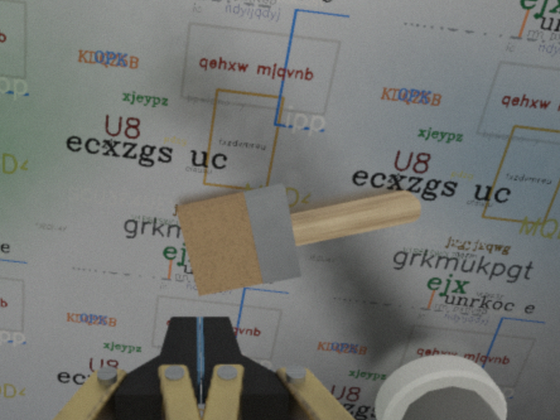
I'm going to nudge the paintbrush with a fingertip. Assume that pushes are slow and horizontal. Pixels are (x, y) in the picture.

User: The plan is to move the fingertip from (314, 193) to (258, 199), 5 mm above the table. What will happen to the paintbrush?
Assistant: It slides, and turns counterclockwise by about 20° (seen from above).
